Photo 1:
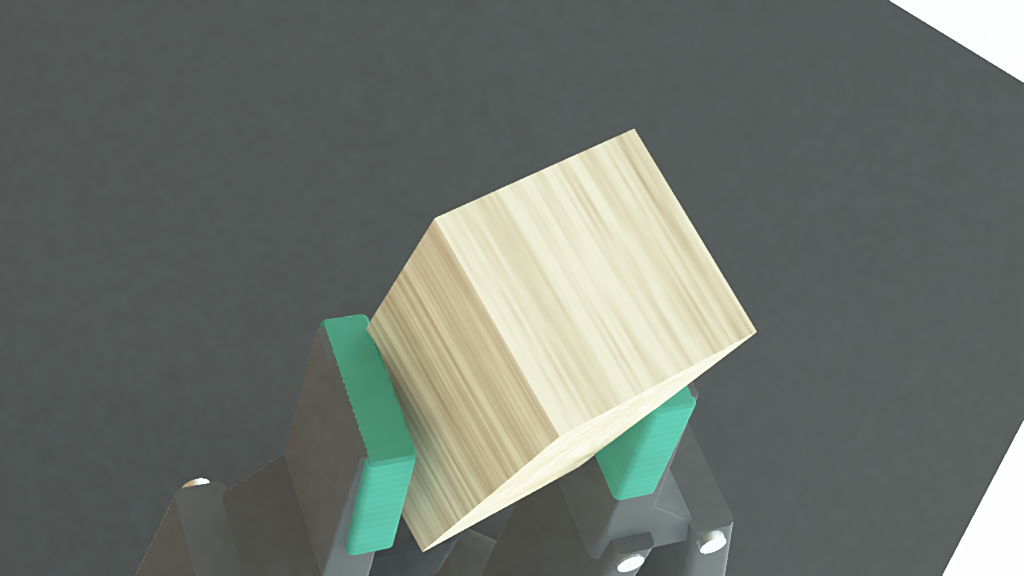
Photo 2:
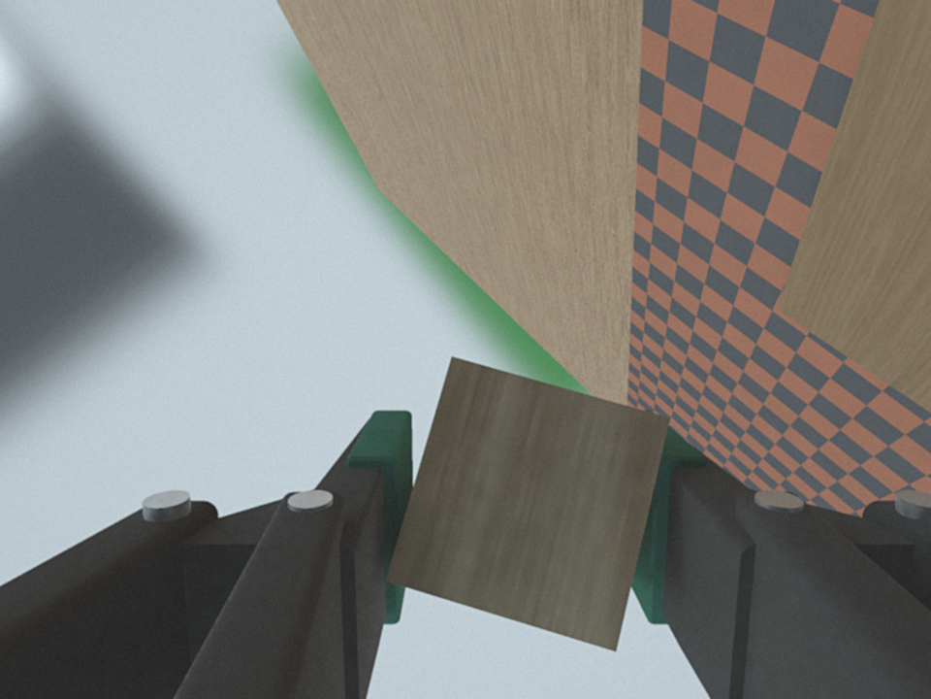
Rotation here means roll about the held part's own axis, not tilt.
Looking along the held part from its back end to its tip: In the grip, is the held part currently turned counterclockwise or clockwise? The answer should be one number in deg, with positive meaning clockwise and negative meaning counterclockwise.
16
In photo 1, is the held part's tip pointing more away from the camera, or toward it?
Toward
